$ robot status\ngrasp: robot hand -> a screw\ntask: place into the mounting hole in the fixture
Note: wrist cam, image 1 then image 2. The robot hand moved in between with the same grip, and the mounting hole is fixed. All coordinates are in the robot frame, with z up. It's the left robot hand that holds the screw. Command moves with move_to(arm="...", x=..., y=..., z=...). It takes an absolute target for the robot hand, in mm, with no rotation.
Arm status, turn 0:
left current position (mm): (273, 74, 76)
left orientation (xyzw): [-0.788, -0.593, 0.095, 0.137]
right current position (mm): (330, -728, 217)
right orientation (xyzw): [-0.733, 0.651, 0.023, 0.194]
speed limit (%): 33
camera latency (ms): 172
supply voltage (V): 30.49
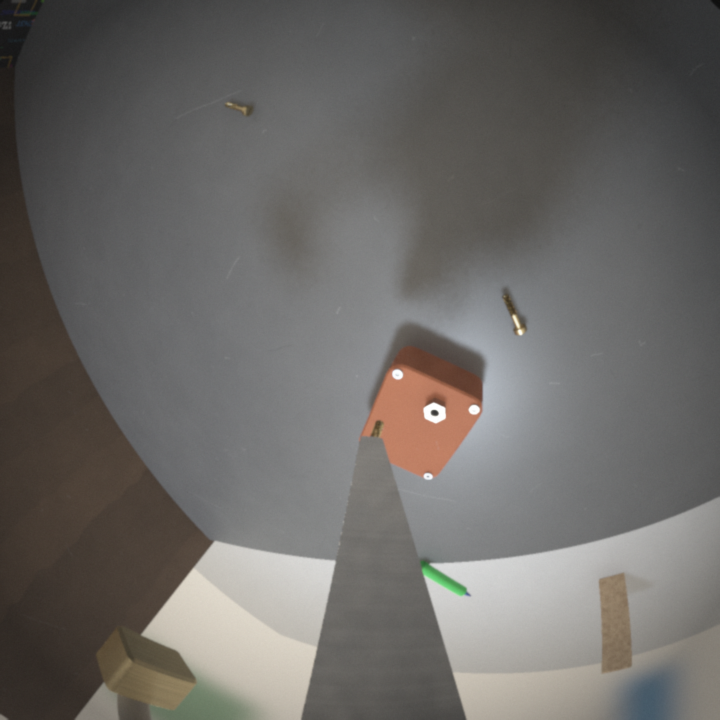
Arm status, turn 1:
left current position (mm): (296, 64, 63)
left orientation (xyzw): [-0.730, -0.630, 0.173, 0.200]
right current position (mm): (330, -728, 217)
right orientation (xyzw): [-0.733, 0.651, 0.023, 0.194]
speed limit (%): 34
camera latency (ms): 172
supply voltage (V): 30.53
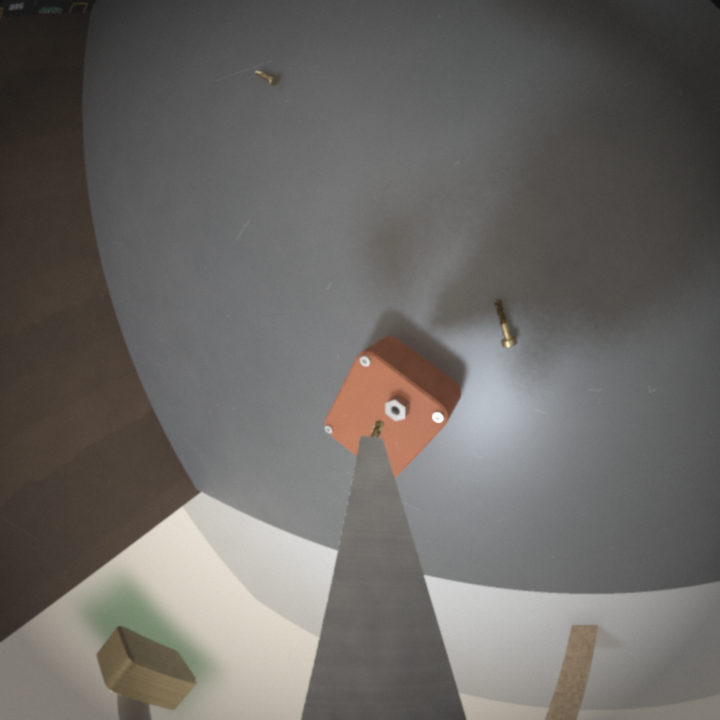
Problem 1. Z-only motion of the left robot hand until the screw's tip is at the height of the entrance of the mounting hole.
move_to(arm="left", x=296, y=64, z=46)
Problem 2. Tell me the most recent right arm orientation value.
[-0.733, 0.651, 0.023, 0.194]
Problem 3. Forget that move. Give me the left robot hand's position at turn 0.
(273, 74, 76)
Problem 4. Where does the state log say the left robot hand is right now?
(296, 64, 63)
